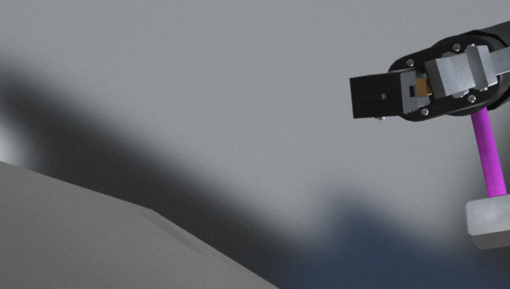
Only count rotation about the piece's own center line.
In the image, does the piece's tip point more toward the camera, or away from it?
Toward
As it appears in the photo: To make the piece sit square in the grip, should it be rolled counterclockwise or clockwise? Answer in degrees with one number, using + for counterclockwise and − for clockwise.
12
